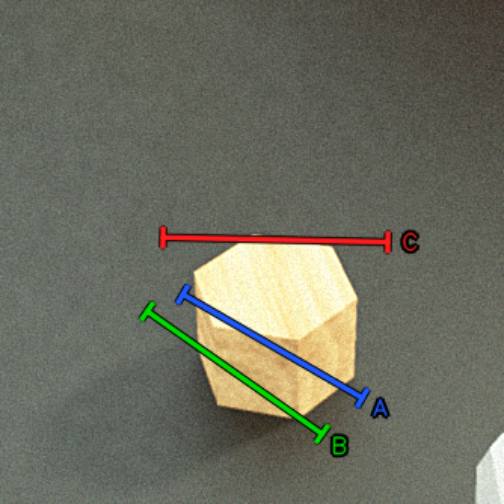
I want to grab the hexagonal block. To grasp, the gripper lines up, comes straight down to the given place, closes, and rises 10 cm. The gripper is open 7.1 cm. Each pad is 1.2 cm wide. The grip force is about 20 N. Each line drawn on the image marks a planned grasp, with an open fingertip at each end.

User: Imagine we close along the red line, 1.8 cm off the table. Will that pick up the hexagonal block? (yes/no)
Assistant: no
